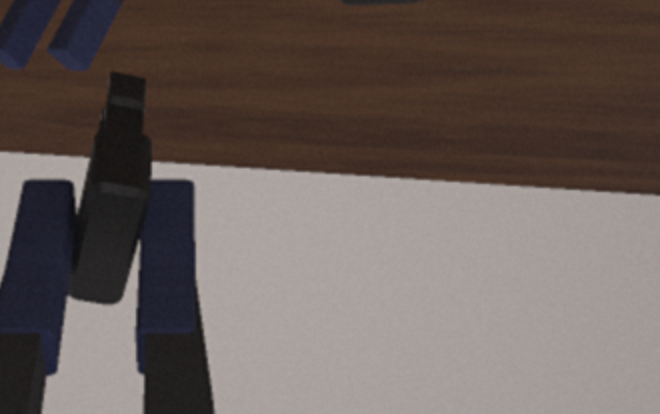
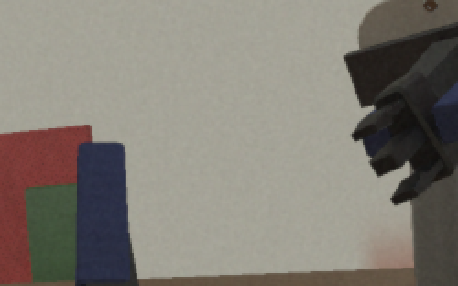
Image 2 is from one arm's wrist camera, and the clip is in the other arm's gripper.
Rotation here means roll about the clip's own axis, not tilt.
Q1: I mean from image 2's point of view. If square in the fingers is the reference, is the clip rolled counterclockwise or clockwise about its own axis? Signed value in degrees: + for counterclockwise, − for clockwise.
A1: 14
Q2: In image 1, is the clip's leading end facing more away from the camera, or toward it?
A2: away
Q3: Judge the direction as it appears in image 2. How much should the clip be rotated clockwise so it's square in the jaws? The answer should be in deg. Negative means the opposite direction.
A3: 14
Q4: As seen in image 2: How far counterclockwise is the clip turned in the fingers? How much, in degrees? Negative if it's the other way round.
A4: 14
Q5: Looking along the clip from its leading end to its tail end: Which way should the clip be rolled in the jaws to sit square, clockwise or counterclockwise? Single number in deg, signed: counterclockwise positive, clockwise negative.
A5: -14
